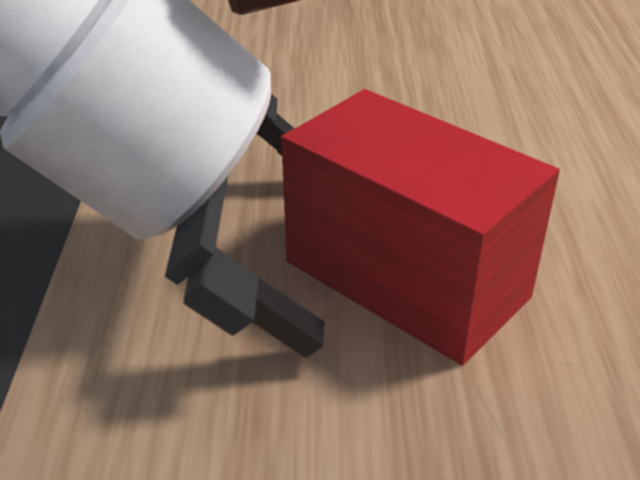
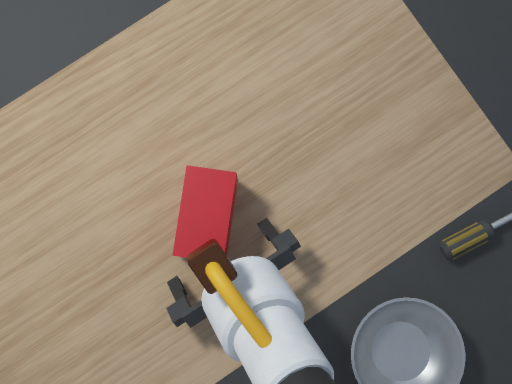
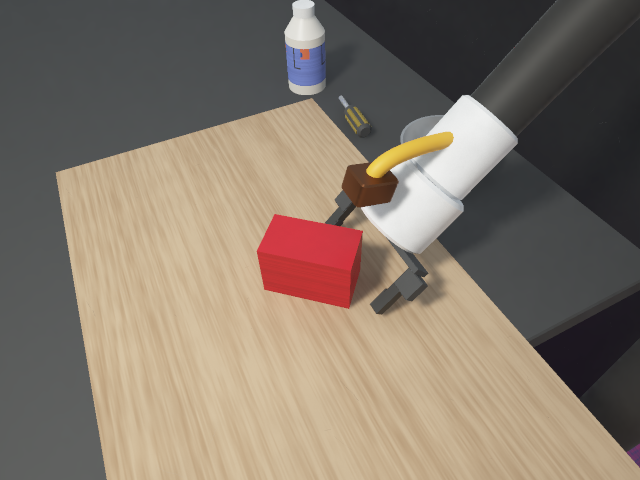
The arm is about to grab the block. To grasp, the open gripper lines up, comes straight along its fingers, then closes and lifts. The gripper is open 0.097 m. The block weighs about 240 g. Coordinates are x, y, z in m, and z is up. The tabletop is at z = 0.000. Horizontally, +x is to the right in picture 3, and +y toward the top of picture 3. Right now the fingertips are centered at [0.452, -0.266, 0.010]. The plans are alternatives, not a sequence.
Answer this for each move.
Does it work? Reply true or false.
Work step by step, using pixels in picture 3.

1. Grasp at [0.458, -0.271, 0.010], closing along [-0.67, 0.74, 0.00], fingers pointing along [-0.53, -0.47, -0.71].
Open fingertips: [321, 245] and [389, 301]
Their height above the table: 0.010 m
Way in: clear.
The fingers overlap it by 0.019 m from their tips.
They meet a corner or a slope.
That's too steep for friction to hold.
Answer: false

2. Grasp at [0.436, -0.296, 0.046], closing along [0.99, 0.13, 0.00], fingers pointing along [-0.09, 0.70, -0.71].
Open fingertips: [279, 277] and [384, 264]
Their height above the table: 0.046 m
Way in: clear.
The fingers overlap it by 0.020 m from their tips.
They meet a corner or a slope.
That's too steep for friction to hold.
Answer: false

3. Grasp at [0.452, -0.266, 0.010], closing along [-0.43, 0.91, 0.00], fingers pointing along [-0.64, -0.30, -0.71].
Open fingertips: [327, 236] and [372, 304]
Their height above the table: 0.010 m
Way in: clear.
The fingers overlap it by 0.024 m from their tips.
They meet a corner or a slope.
That's too steep for friction to hold.
Answer: false

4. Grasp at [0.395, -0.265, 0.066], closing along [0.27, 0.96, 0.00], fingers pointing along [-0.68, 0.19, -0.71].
Open fingertips: [270, 271] and [303, 196]
Their height above the table: 0.066 m
Way in: clear.
Between the pads: nothing. They close 0.002 m to the side of it.
Answer: false

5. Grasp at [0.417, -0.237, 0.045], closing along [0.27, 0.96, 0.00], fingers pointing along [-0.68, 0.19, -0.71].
Open fingertips: [298, 261] and [325, 192]
Their height above the table: 0.045 m
Way in: a finger hits the block at [320, 255].
Answer: false

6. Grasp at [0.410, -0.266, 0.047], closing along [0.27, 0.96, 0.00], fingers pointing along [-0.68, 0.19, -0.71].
Open fingertips: [289, 285] and [319, 210]
Their height above the table: 0.047 m
Way in: clear.
The fingers overlap it by 0.024 m from their tips.
Width at the pads: 0.048 m
Once gripped, the pads press on it head-on.
Weight: about 240 g
Center of mass: [311, 261]
The pads can hold that.
Answer: true
